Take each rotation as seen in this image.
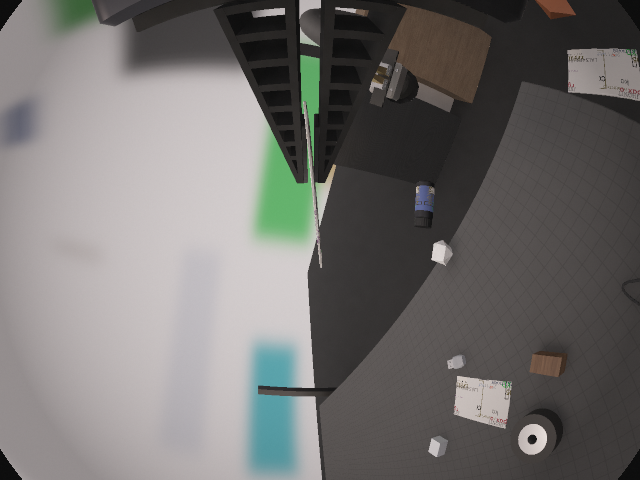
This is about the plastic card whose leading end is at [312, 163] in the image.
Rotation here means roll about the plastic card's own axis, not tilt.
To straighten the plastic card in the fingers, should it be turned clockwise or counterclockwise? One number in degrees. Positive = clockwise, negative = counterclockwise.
5
